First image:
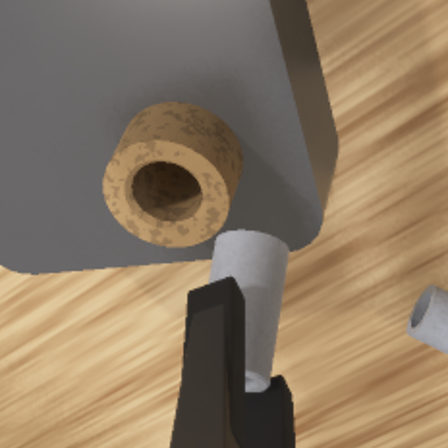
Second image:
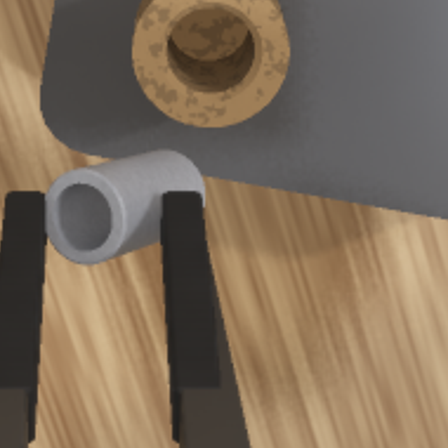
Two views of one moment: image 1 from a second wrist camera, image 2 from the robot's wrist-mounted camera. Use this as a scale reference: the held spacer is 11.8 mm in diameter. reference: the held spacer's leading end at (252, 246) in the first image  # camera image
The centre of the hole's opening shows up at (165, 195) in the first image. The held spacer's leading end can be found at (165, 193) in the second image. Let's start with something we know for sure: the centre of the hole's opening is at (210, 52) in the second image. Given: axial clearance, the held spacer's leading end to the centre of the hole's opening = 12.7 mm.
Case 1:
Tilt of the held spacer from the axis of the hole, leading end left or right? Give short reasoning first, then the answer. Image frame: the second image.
Leading end at (165, 193)
20 mm back along its center line: (92, 214)
If it were straight, that would be at (163, 250)
The difference has a component of 71.4 px left
At about 8.22 px/mm, that's 71.4 / 8.22 = 8.7 mm
Its back end leans asin(8.7 / 20) = 26° that way, so its leading end points right
Answer: right
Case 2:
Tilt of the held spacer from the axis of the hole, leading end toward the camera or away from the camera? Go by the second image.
away
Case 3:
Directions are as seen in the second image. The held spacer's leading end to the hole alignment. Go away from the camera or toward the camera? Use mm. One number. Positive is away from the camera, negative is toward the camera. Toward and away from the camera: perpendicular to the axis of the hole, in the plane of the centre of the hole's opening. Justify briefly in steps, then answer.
The second image: leading end at (165, 193), hole at (210, 52)
The first image: leading end at (252, 246), hole at (165, 195)
Let g be the gap along the axis, d the offset away from the second image's camera, and s the offset to the right in the second image
s ≈ -6.3 mm
In the second image it looks 18.4 mm out along the axis: 0.26 g + 0.96 d + 0.06 s = 18.4
In the first image it looks 2.1 mm out along the axis: 0.61 g - 0.57 d - 0.55 s = 2.1
Solving: g = 12.8 mm, d = 16.1 mm
Answer: -16.1
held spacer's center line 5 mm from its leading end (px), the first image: (247, 275)
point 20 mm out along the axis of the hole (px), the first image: (135, 267)
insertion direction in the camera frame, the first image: [0.19, -0.58, 0.79]
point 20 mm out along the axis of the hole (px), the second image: (213, 93)
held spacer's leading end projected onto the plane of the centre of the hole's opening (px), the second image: (166, 161)
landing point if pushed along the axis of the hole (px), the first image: (266, 200)
